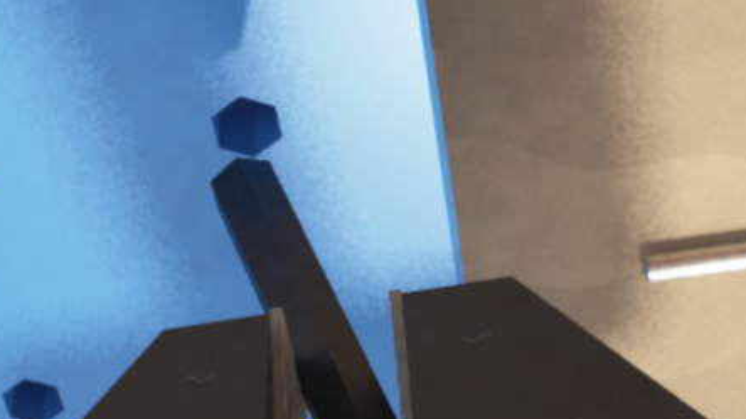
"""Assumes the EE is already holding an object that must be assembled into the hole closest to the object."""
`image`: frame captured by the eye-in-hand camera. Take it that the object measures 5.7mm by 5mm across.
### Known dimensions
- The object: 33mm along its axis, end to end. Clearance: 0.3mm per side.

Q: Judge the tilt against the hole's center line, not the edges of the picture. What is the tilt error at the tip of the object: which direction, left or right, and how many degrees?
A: Left, 17°

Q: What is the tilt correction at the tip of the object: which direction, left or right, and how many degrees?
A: Right, 17°

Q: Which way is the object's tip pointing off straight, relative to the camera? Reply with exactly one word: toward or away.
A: toward

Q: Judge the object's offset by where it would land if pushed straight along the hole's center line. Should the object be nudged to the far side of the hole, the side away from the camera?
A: Yes

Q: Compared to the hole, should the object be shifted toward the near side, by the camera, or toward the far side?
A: Toward the far side, 3.3 mm.
